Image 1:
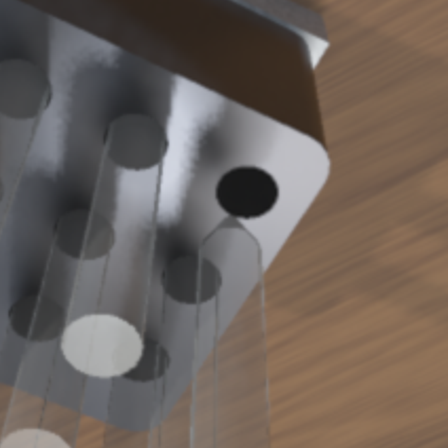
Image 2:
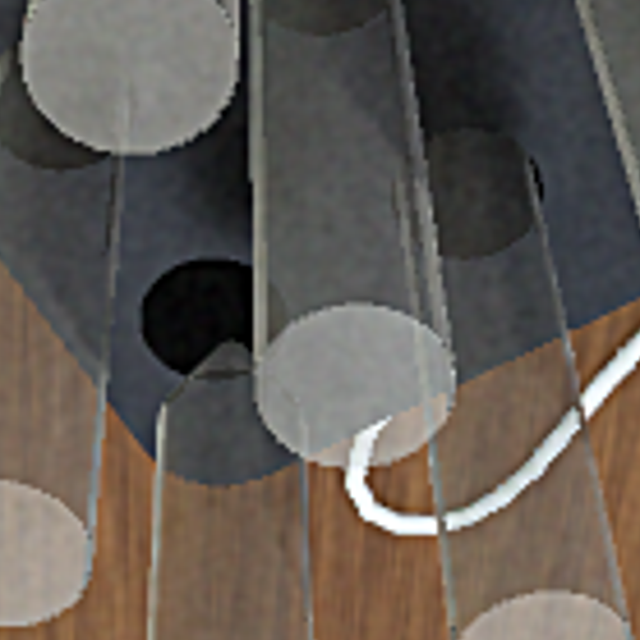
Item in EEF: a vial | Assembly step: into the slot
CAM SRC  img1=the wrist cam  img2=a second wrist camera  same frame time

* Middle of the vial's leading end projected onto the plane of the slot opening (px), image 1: (230, 193)
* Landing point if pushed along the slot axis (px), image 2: (231, 291)
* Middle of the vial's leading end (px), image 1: (230, 221)
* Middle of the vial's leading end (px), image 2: (231, 355)
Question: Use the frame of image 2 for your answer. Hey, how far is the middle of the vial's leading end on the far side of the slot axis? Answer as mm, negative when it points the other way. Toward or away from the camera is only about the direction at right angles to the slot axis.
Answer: -2.8
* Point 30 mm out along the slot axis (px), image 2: (210, 555)
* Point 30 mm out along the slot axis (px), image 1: (249, 294)
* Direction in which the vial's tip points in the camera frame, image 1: [0.00, -0.47, 0.88]
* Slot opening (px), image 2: (213, 320)
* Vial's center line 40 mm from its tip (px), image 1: (230, 380)
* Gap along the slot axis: 9.2 mm
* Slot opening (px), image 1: (247, 192)
